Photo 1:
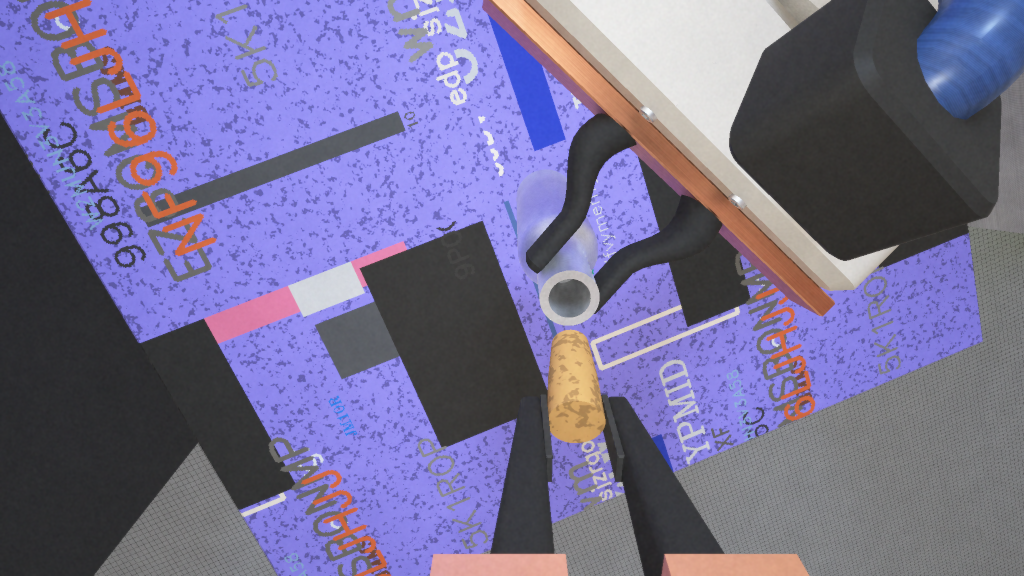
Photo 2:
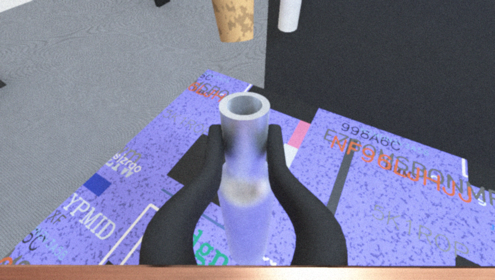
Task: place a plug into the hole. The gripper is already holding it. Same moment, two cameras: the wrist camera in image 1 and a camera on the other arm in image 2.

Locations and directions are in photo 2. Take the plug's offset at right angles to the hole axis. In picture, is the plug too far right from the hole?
No
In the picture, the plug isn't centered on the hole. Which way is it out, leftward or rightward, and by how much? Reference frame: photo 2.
Leftward, 1.6 mm
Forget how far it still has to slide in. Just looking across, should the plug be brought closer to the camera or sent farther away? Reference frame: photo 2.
closer
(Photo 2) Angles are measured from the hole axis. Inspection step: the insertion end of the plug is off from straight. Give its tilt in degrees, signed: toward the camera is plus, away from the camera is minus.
8.7°
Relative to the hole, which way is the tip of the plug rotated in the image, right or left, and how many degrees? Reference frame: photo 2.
Right, 4.0 degrees
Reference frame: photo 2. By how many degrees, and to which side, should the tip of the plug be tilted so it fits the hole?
4.0° to the left
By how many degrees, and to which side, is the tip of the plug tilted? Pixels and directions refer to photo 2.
4.0° to the right
